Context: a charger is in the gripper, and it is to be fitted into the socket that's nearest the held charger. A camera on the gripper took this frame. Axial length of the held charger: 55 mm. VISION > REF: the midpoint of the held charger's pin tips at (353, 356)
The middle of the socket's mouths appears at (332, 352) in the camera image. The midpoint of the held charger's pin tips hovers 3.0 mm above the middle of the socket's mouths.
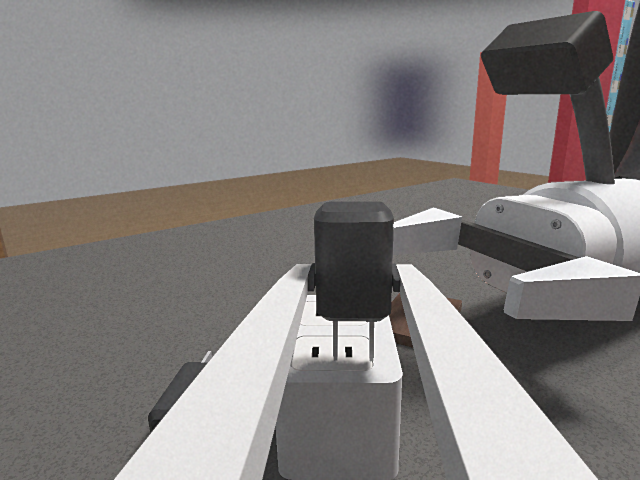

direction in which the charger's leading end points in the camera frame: [0.02, 0.96, 0.29]
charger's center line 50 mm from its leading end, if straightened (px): (353, 222)
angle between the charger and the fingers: 88 degrees
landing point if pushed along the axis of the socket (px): (353, 363)
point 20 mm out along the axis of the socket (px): (331, 304)

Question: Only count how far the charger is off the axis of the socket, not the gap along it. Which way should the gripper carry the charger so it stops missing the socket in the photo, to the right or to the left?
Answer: It should carry it to the left.

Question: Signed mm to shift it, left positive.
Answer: 7.9 mm

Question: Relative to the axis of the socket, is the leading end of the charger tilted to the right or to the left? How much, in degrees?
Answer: 0 degrees

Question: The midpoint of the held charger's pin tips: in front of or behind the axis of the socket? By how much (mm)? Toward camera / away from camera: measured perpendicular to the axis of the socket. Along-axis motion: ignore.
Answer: in front, 7.6 mm

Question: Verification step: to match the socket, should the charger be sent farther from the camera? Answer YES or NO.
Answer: YES
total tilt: 1 degree
